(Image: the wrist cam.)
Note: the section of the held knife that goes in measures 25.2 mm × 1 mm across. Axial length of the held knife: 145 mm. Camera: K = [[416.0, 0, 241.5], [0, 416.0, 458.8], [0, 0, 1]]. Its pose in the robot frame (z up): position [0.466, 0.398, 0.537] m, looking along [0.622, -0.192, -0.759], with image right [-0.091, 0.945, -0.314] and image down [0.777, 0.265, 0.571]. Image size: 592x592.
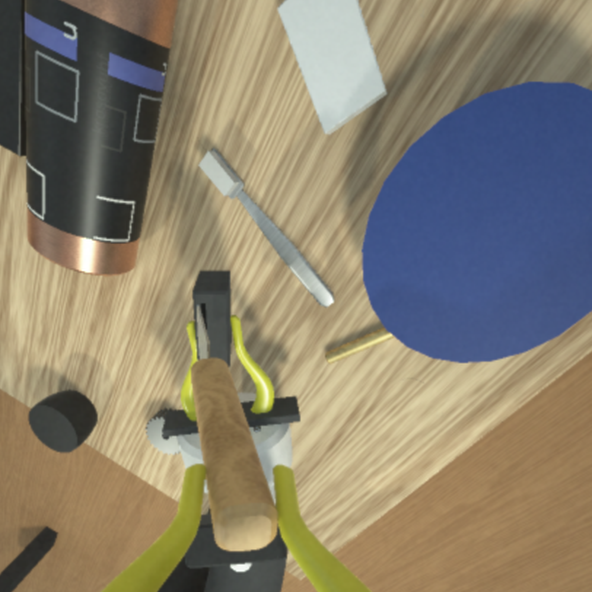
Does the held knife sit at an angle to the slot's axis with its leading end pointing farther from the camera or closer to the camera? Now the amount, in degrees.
Farther, 2.9°

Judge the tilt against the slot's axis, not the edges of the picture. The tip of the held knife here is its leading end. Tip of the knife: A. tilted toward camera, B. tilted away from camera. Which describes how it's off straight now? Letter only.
B

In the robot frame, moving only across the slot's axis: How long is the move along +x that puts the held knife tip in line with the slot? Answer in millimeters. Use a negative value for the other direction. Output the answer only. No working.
3.7

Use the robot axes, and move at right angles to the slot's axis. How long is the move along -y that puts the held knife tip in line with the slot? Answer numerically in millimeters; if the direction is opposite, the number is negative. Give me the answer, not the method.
-2.9

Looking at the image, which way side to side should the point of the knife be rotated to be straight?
Right

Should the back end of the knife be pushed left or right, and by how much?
Left, 9.1°

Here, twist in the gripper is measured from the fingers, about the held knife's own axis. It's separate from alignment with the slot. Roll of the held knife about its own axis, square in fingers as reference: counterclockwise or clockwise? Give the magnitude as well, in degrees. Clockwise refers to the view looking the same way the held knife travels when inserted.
0.0°

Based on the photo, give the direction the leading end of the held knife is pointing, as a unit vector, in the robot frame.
[0.06, -0.46, -0.89]

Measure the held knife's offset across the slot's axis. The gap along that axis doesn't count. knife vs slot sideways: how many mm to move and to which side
3.7 mm, right

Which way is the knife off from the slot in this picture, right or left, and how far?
Left, 3.7 mm

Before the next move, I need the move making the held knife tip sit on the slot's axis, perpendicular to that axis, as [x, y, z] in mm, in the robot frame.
[3.7, 2.9, -0.8]

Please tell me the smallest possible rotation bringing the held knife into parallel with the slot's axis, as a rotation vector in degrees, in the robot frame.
[9, 1, 0]

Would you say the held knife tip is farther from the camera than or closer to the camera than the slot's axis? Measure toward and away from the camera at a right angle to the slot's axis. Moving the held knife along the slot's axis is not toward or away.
Closer

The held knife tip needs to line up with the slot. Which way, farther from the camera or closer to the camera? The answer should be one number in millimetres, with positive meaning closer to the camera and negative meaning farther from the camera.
-3.0

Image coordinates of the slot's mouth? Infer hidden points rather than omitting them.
[204, 329]

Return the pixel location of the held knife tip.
[197, 325]

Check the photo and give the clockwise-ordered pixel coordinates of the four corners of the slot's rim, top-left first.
[200, 303], [205, 303], [208, 354], [203, 354]

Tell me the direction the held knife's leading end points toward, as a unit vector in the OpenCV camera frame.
[-0.16, -0.58, 0.80]

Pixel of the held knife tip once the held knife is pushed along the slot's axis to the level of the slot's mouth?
[198, 322]

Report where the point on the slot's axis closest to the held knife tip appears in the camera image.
[203, 333]
